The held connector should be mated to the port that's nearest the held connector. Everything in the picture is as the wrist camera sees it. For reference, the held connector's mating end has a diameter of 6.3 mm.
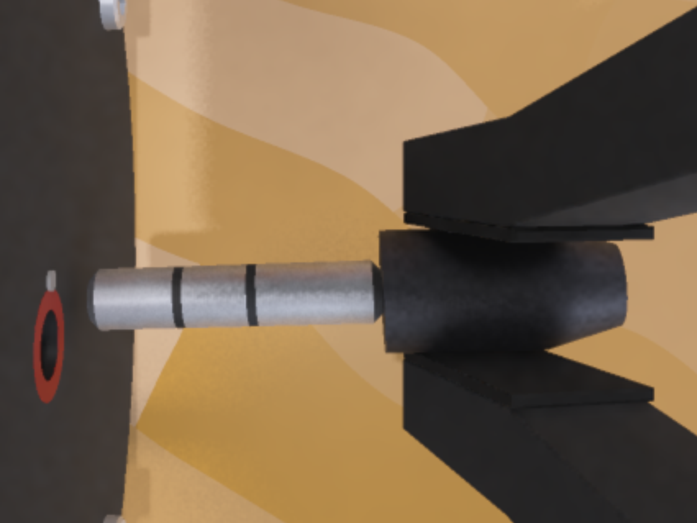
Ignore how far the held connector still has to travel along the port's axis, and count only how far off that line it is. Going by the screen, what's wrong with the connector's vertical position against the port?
It's high

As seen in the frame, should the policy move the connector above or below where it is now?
Below

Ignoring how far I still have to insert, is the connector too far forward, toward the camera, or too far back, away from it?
It's too far back.

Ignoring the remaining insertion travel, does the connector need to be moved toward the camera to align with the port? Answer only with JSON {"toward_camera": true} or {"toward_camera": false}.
{"toward_camera": true}

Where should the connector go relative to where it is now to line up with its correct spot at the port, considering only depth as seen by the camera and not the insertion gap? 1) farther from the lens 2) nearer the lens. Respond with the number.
2

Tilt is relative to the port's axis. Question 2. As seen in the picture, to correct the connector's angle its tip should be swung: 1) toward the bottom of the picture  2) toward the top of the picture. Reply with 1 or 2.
2

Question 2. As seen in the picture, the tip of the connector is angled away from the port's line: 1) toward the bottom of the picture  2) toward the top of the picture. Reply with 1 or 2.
1

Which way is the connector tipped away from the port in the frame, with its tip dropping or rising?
dropping
